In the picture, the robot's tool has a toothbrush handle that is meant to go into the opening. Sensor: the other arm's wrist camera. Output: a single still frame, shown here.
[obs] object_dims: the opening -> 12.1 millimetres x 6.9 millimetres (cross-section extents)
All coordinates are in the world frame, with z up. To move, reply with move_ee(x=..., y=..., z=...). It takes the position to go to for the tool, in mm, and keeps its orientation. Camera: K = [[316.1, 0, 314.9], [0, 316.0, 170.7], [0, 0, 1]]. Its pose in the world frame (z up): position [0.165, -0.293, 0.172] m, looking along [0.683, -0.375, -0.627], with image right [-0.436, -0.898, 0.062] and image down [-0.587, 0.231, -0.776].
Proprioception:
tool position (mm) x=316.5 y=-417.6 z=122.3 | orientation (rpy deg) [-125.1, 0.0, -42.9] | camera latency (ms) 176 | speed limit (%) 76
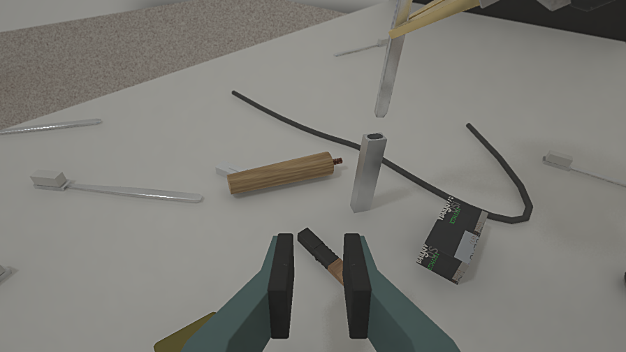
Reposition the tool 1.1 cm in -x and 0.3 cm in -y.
move_ee(x=305.5, y=-420.6, z=122.3)
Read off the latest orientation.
[-125.1, 0.0, -42.9]
